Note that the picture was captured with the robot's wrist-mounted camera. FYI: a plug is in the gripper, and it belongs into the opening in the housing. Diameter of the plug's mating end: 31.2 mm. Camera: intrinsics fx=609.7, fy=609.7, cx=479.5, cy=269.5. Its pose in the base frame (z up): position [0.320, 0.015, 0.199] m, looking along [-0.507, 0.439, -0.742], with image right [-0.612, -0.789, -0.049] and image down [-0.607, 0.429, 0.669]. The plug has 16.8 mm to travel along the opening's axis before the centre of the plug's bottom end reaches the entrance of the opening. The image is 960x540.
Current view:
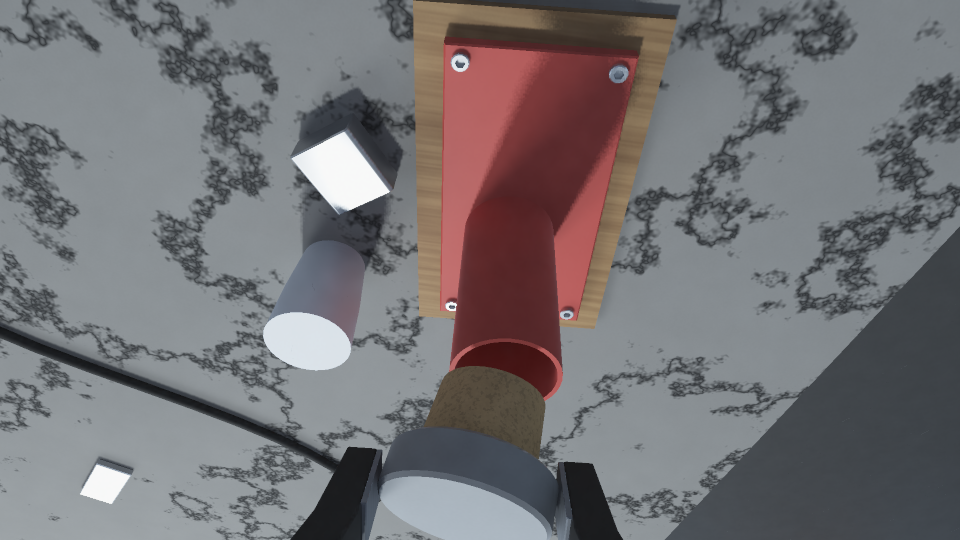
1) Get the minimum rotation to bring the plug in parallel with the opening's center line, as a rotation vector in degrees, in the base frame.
[13, -2, 0]
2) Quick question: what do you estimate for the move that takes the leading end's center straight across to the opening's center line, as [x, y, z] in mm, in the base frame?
[-11.8, 4.6, 0.0]
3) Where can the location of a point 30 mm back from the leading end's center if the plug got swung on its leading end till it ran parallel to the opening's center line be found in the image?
[488, 500]
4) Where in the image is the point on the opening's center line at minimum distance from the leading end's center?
[504, 422]
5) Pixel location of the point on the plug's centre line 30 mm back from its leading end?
[465, 502]
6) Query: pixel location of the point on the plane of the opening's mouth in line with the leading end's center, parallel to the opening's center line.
[494, 350]
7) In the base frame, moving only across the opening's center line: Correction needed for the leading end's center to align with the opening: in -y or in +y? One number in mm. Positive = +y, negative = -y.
4.6
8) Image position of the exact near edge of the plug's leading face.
[492, 367]
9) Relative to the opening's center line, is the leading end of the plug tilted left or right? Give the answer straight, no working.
right
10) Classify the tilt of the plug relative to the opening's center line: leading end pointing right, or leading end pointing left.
right
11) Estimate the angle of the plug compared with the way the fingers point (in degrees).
32°
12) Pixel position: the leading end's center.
[492, 396]
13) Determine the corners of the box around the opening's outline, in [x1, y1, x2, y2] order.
[454, 342, 557, 407]
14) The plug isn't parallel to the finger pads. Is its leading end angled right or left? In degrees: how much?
right, 11°
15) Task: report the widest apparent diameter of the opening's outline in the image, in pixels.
103 px
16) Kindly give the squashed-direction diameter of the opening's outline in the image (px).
65 px
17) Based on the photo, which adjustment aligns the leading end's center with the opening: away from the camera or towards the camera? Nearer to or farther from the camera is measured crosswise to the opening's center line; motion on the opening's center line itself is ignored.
away
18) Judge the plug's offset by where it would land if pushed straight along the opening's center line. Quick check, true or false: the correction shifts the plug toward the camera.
False
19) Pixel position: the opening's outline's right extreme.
[557, 378]
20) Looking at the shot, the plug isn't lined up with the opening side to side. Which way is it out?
Left
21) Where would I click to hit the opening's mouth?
[505, 376]
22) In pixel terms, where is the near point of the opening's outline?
[507, 342]
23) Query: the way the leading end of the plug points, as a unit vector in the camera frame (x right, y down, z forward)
[0.24, -0.73, 0.64]
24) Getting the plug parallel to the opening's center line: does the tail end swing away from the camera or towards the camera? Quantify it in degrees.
towards, 6°
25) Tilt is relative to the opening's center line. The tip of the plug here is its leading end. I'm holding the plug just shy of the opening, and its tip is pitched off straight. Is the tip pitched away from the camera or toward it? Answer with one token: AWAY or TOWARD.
TOWARD
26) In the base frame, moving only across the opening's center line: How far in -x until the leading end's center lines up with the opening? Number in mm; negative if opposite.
11.8
